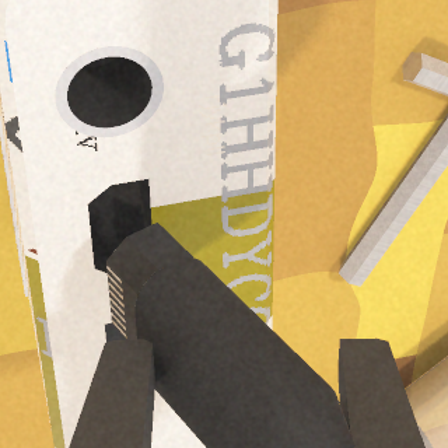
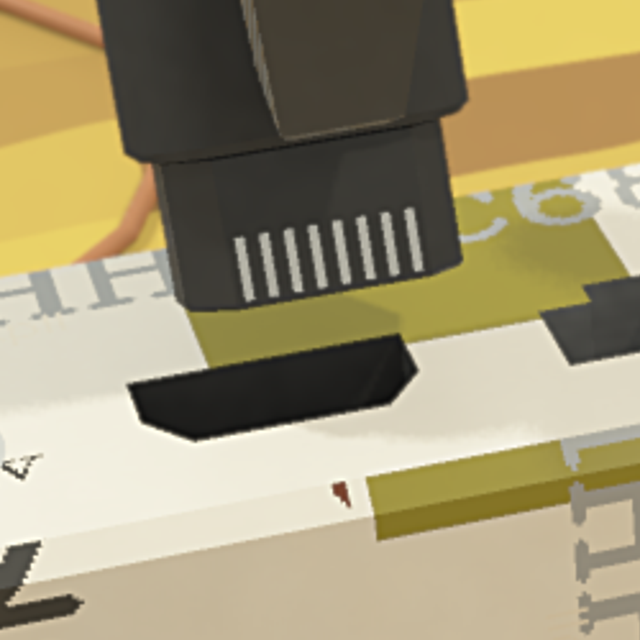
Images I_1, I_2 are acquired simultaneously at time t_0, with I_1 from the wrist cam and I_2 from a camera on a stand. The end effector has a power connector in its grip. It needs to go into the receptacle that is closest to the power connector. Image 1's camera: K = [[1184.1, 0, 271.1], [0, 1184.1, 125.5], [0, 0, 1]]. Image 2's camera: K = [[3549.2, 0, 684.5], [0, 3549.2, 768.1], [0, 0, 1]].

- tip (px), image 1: (133, 279)
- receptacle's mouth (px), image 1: (121, 231)
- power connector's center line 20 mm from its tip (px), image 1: (222, 372)
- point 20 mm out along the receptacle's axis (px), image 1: (151, 338)
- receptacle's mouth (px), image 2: (278, 390)
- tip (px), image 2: (324, 288)
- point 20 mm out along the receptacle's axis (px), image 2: (238, 71)
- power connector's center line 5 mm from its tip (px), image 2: (309, 200)
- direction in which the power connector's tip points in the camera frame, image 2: [0.14, 0.96, 0.26]
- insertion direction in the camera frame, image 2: [0.04, 0.81, 0.59]
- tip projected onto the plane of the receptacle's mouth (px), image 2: (334, 376)
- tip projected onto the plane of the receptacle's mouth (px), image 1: (126, 250)

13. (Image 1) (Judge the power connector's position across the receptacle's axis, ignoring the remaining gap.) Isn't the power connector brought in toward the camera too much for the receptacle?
No

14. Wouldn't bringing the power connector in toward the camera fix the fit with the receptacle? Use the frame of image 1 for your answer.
Yes

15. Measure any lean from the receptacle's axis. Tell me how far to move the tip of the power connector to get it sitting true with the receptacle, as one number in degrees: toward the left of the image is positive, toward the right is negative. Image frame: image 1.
-21°

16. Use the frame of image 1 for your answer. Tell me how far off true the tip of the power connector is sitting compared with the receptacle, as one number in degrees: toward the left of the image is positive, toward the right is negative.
21°

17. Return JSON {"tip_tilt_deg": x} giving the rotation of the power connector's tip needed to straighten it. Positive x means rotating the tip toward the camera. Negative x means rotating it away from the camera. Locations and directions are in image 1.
{"tip_tilt_deg": -3}

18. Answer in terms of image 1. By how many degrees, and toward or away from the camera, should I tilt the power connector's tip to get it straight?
3 degrees, away from the camera.

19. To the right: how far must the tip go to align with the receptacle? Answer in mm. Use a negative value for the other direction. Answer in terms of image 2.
-3.3

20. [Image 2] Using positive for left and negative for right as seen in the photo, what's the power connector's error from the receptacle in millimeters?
-3.3 mm
